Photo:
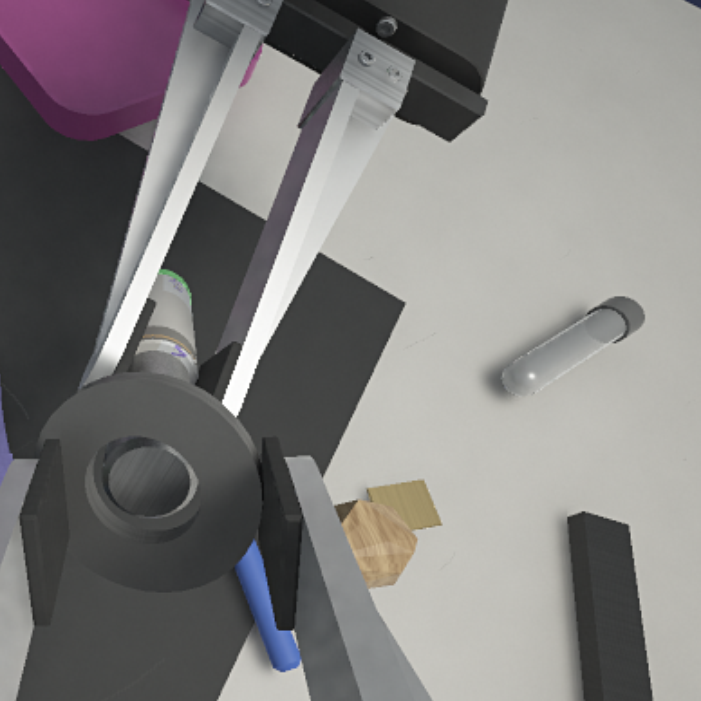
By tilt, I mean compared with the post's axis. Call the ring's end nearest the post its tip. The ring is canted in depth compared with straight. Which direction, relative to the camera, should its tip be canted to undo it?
Toward the camera
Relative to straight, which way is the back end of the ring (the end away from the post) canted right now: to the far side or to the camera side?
Camera side
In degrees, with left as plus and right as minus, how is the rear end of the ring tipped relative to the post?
+12.8°
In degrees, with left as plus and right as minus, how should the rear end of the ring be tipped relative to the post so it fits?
-12.8°
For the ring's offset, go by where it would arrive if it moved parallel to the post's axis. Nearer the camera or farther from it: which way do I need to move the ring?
Farther from it.
